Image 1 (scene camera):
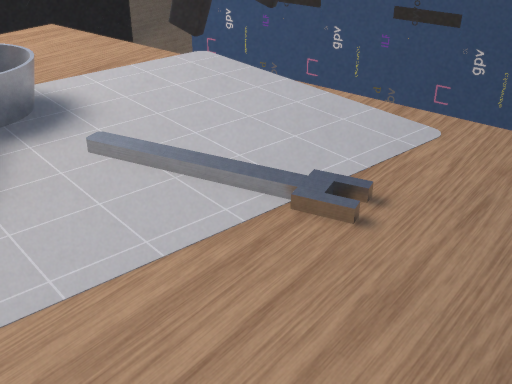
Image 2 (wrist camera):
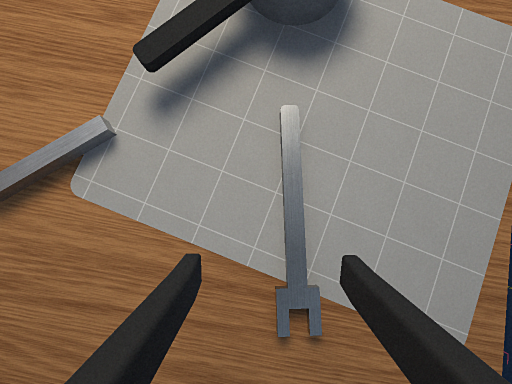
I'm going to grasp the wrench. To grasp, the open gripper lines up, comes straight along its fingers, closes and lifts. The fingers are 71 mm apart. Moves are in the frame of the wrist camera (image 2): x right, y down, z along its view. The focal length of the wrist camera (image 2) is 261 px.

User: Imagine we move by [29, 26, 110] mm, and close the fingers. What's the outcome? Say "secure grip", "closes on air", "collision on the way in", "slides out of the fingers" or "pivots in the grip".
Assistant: secure grip

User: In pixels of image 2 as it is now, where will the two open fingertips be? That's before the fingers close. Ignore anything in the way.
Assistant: [257, 262] and [333, 262]
